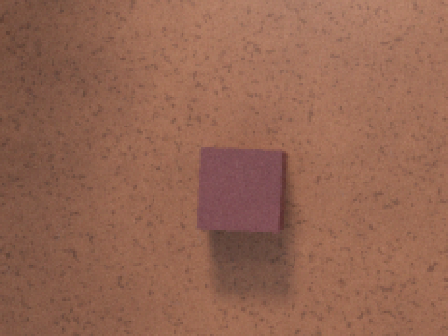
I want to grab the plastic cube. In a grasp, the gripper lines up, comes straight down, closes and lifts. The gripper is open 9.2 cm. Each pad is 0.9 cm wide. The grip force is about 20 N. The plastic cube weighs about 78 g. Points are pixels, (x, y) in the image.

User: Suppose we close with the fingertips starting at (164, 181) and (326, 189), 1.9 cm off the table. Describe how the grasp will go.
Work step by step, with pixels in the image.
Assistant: Way in: clear.
The fingers overlap it by 2.5 cm from their tips.
Width at the pads: 4.3 cm
Once gripped, the pads press on it head-on.
Weight: about 78 g
Center of mass: (243, 189), 0.2 cm horizontally from the middle of where it's gripped
The pads can hold that.
Answer: It's held firmly, and lifts cleanly.
